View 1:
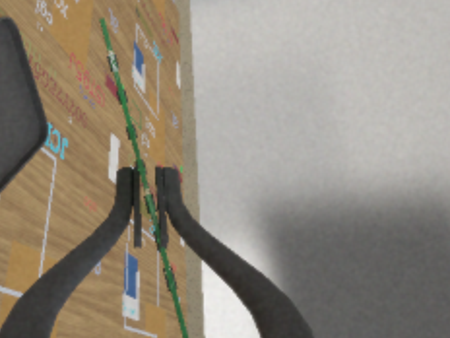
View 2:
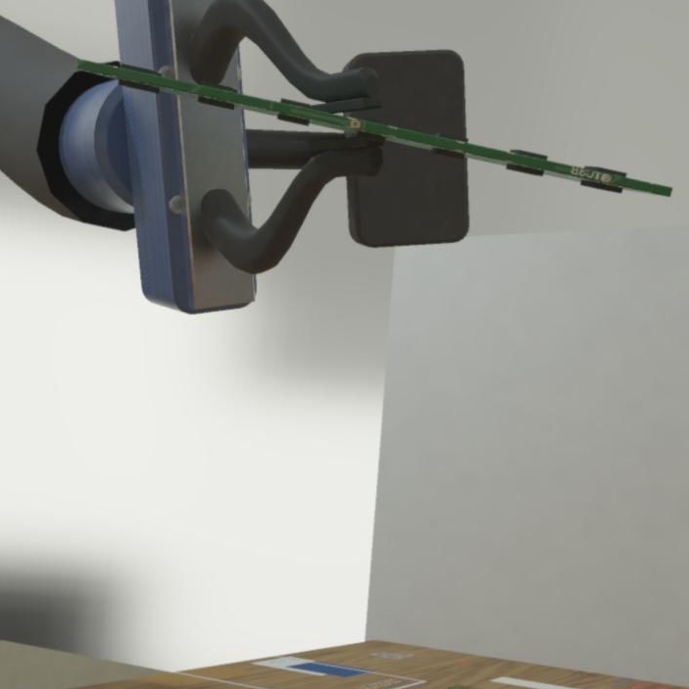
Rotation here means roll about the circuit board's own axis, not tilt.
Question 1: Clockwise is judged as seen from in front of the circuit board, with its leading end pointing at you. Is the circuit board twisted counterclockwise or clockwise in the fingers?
clockwise
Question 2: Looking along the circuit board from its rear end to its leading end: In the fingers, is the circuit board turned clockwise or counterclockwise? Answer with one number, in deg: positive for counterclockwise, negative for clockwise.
15
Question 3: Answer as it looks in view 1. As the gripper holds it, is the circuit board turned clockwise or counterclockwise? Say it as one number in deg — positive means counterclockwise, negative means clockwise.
15
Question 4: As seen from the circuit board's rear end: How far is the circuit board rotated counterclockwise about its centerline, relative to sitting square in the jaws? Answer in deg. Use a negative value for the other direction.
15
